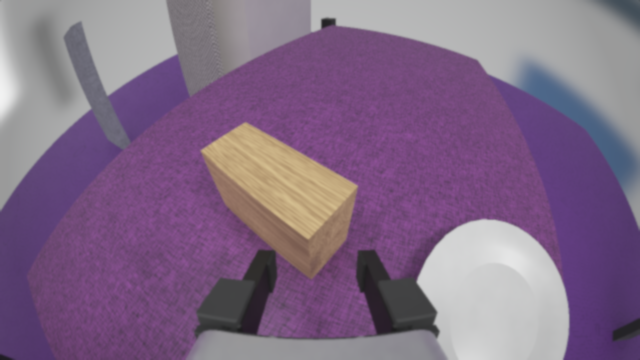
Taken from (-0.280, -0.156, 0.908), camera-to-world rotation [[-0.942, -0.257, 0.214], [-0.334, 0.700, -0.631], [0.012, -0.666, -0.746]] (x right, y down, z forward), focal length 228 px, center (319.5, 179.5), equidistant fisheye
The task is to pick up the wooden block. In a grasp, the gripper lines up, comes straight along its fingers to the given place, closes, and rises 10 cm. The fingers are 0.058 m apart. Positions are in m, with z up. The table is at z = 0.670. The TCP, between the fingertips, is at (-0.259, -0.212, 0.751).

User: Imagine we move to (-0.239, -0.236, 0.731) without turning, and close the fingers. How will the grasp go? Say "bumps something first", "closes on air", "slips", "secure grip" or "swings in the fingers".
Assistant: slips

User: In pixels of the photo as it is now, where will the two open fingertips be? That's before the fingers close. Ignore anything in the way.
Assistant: (270, 239) and (337, 240)

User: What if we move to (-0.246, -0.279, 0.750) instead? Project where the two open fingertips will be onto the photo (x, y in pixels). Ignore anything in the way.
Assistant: (295, 191) and (360, 191)

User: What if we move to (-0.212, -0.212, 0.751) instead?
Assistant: (223, 240) and (295, 244)

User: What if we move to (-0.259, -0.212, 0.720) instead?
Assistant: (282, 276) and (351, 276)

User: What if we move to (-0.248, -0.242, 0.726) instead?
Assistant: (283, 239) and (348, 239)

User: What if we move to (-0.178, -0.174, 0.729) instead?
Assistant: (183, 271) and (242, 279)

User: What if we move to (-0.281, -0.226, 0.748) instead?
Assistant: (311, 258) and (387, 256)

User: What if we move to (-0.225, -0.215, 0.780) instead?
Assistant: (227, 224) and (313, 227)
